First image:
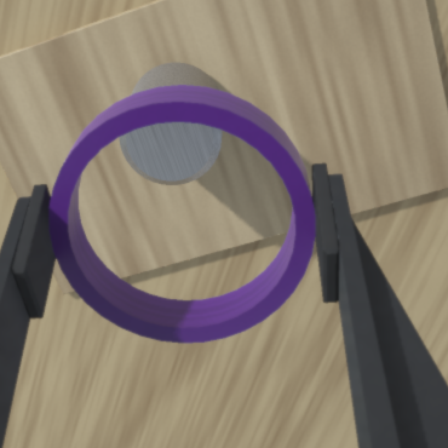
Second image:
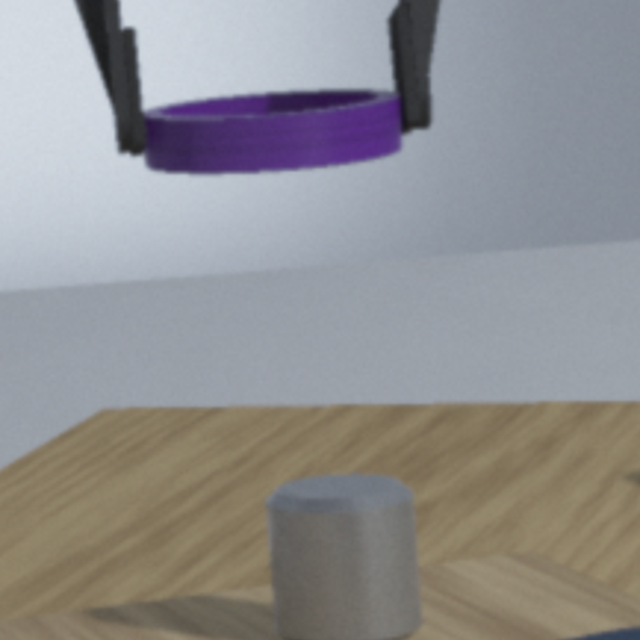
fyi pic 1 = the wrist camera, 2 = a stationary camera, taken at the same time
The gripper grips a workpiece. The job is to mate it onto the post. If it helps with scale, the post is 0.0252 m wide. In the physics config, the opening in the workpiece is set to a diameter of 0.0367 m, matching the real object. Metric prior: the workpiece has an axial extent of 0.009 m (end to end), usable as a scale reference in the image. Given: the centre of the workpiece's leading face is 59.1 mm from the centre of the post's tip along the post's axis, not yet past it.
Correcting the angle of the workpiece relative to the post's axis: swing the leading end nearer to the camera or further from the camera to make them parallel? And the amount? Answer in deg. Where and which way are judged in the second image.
Nearer, 0.3°
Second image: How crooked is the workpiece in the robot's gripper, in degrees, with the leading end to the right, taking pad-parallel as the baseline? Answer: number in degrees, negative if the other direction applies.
0.0
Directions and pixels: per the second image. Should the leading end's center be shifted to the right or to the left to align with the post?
Right
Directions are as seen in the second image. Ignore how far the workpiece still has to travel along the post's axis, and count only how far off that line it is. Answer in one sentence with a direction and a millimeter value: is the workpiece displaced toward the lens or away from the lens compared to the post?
It is displaced 9.3 mm toward the lens.
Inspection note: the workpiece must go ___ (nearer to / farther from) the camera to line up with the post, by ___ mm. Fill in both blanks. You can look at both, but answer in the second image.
Farther from, 9.3 mm
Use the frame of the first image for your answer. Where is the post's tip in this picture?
(169, 140)
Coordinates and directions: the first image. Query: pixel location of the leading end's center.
(184, 208)
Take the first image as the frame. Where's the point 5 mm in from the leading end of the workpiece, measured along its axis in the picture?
(182, 220)
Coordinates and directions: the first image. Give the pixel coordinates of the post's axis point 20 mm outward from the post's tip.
(162, 171)
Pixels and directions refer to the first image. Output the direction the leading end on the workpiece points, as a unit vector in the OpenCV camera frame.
[0.08, -0.47, 0.88]
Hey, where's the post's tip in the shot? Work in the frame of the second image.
(338, 486)
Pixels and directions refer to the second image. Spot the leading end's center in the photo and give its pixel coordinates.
(272, 158)
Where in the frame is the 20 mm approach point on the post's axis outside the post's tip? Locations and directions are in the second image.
(330, 373)
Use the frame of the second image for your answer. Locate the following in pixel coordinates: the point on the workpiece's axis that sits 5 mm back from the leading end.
(270, 128)
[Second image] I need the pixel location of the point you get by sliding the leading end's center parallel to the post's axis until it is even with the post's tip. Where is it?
(297, 499)
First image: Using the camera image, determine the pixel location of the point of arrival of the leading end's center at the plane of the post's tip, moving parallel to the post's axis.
(199, 103)
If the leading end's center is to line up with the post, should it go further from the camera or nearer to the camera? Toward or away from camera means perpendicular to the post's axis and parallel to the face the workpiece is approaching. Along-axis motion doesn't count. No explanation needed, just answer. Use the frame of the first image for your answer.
Further
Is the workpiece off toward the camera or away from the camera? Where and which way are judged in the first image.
toward the camera
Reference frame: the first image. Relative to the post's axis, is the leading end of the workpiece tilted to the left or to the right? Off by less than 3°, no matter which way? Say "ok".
ok
